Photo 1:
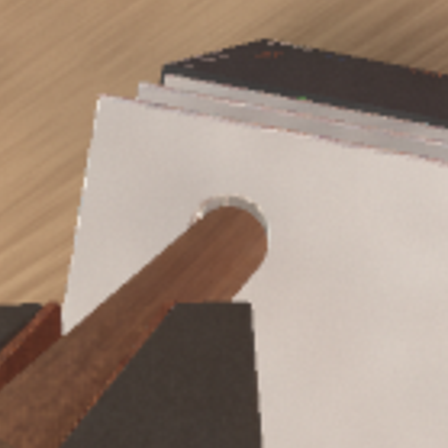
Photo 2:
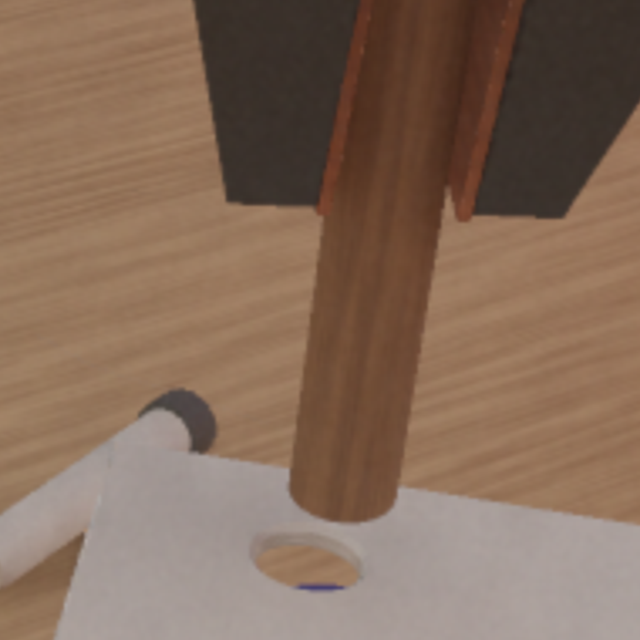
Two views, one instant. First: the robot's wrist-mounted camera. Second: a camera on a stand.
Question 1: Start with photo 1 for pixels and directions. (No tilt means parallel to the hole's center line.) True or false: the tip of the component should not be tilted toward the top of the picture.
True

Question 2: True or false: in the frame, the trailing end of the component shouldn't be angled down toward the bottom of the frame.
True

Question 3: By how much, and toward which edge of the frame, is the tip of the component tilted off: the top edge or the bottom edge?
4° toward the top edge

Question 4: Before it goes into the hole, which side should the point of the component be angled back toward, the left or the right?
It should be angled back toward the left.

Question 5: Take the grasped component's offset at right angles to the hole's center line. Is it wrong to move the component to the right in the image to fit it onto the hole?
Yes
